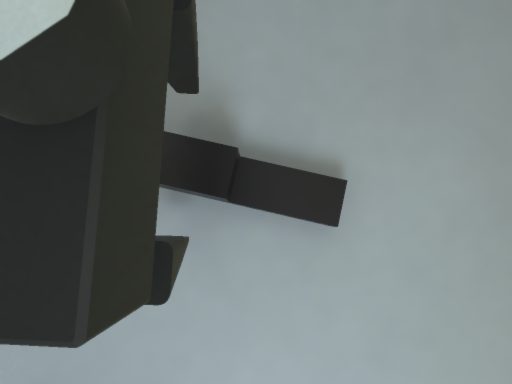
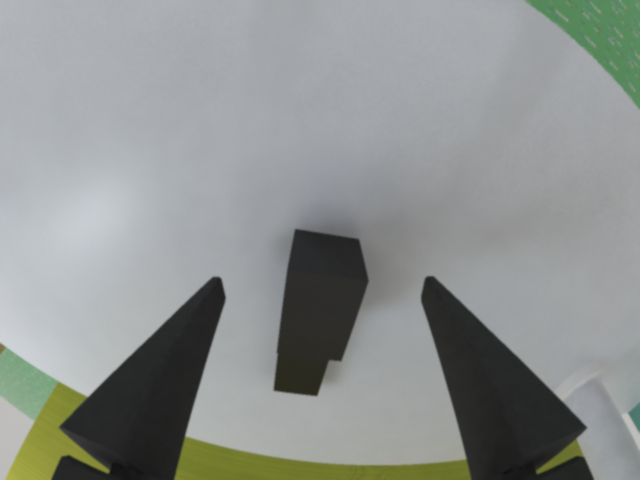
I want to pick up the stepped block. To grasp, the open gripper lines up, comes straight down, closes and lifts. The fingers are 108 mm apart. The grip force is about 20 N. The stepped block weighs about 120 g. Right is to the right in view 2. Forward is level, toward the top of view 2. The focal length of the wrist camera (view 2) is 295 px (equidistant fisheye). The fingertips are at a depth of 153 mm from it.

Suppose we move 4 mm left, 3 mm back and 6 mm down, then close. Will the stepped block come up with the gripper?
Yes

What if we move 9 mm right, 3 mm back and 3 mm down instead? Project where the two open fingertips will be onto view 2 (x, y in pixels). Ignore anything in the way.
[241, 289] and [435, 288]
